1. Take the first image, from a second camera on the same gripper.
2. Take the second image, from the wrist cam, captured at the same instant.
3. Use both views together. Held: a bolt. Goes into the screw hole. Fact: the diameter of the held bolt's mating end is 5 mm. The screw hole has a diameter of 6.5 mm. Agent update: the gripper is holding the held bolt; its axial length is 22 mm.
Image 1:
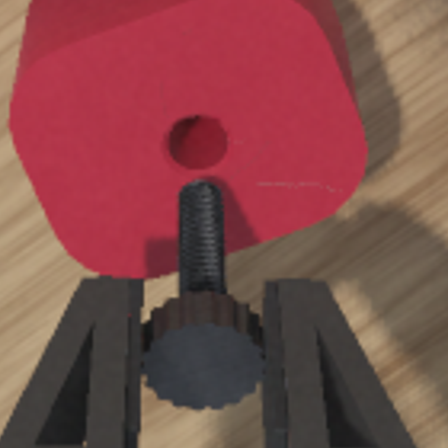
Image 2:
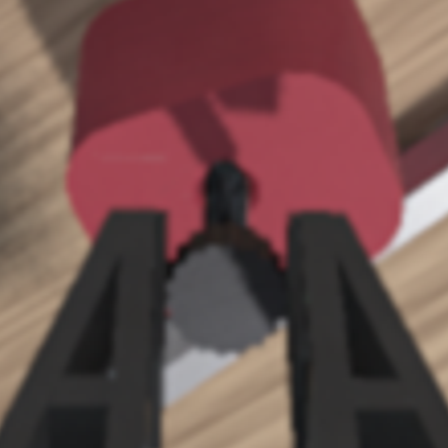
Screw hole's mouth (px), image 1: (197, 146)
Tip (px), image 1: (200, 196)
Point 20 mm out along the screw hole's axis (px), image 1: (200, 257)
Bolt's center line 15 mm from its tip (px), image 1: (202, 308)
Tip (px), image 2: (225, 178)
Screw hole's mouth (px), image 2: (226, 192)
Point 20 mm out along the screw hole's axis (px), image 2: (228, 336)
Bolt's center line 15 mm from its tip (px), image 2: (226, 258)
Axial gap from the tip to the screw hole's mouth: 3 mm
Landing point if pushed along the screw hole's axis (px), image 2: (225, 161)
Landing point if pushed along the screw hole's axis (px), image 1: (200, 182)
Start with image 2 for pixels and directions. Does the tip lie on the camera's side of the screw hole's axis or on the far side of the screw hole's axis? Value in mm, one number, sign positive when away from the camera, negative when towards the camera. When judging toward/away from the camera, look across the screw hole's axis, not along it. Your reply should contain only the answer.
-4
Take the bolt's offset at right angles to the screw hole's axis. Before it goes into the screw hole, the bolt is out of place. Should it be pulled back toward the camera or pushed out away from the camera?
Pushed out
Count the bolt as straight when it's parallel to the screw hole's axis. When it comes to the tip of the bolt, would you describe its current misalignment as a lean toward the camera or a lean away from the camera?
Away
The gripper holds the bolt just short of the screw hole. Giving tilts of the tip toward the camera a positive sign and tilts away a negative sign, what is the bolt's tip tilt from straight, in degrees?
-12.4°
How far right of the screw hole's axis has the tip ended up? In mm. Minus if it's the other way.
0
